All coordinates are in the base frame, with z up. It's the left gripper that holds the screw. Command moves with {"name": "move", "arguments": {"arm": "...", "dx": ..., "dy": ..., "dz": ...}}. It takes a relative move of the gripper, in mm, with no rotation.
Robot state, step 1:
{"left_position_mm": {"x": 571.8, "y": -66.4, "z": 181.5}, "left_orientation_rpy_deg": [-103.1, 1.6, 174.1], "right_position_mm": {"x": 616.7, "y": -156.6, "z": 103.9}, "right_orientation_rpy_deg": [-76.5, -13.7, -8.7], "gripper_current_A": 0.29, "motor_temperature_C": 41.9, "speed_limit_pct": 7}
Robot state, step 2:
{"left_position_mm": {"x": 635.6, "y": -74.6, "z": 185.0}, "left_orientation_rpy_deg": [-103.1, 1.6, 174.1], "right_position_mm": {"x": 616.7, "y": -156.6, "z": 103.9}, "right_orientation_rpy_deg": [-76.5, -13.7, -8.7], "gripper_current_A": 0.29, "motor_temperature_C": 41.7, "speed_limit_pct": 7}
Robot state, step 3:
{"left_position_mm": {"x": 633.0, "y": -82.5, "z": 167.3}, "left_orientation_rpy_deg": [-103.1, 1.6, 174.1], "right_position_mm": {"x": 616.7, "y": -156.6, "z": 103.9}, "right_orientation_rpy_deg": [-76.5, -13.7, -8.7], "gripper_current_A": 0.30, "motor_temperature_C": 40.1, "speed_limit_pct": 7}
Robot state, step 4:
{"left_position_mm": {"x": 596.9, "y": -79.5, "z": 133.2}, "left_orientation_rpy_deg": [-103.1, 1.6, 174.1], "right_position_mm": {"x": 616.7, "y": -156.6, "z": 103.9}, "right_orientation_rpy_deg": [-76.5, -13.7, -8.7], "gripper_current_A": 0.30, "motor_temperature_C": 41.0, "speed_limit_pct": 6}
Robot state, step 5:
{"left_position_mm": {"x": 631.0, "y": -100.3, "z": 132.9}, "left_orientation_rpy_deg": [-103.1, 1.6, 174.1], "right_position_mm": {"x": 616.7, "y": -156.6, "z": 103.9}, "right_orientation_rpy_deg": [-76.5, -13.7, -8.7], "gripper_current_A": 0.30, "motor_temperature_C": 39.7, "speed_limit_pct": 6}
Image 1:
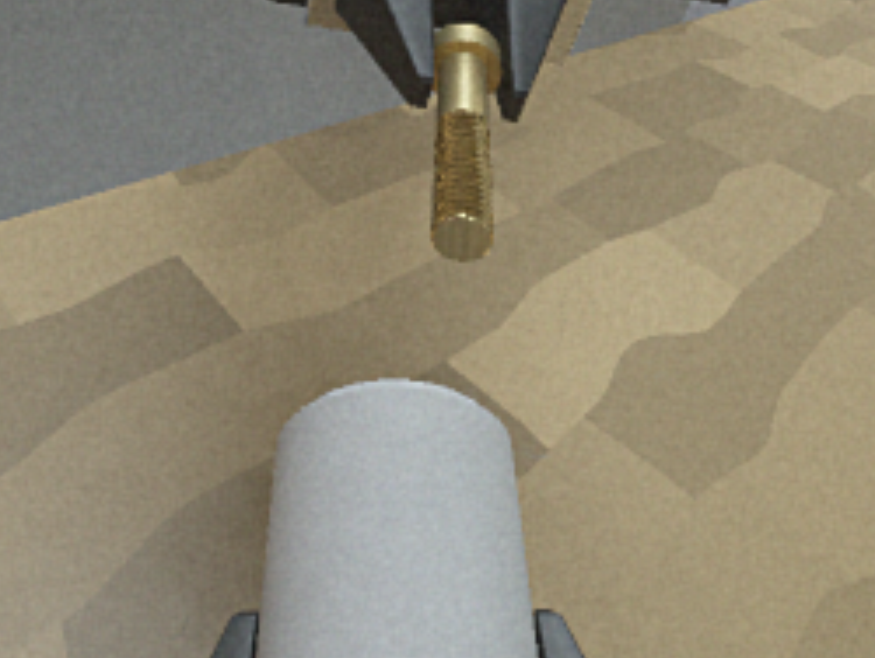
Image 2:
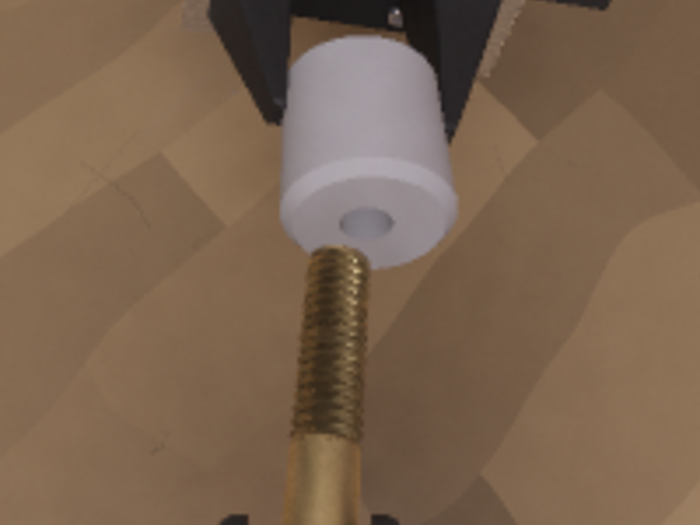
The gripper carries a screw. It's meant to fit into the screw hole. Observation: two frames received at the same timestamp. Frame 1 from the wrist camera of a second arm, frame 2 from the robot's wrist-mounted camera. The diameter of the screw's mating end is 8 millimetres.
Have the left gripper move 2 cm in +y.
{"name": "move", "arguments": {"arm": "left", "dx": 0.0, "dy": 20.0, "dz": 0.0}}

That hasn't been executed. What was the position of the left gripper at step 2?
{"x": 635.6, "y": -74.6, "z": 185.0}
